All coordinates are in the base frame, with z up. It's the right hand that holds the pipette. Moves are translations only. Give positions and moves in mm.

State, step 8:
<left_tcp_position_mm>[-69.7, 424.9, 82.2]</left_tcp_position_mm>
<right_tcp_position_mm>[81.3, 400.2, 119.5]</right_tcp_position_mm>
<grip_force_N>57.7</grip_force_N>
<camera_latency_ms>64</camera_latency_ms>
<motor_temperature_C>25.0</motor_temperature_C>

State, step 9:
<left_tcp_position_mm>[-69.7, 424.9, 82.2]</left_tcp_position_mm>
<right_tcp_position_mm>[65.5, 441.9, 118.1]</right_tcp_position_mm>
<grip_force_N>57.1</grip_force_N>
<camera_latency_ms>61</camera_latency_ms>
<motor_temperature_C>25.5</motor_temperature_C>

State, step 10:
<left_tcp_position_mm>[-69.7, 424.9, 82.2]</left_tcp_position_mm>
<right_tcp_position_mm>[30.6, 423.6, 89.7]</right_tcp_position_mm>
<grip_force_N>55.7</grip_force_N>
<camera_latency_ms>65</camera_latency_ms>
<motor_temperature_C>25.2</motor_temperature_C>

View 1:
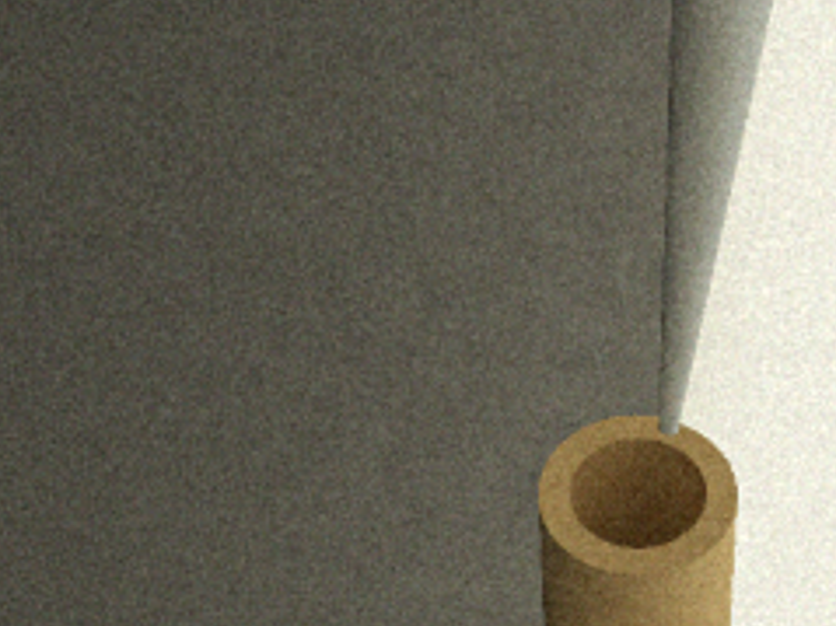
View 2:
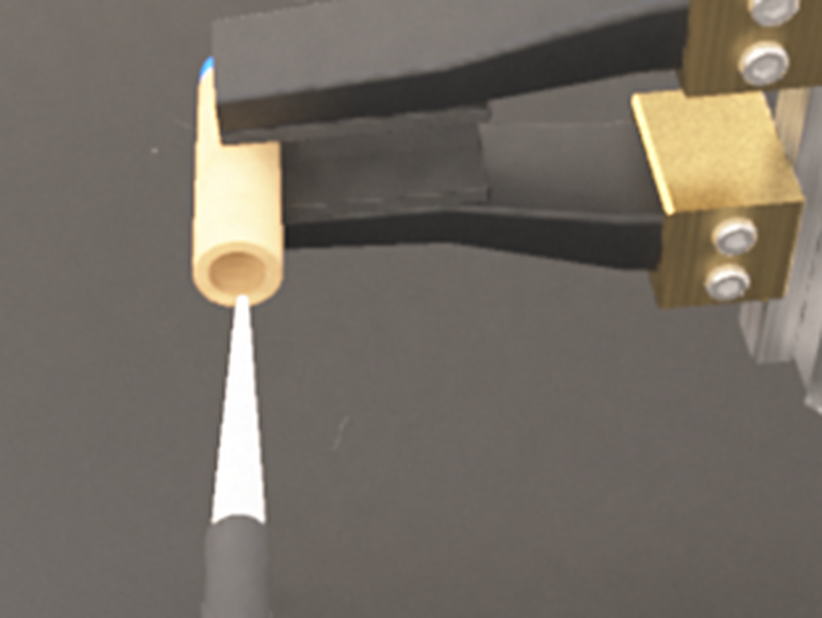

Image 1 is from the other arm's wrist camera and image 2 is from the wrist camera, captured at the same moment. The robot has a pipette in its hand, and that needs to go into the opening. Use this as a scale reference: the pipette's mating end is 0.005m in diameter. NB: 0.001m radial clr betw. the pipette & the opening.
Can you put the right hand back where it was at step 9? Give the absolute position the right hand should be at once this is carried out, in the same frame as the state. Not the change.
[65.5, 441.9, 118.1]

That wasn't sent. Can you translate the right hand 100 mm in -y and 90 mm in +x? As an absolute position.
[120.6, 323.6, 89.7]
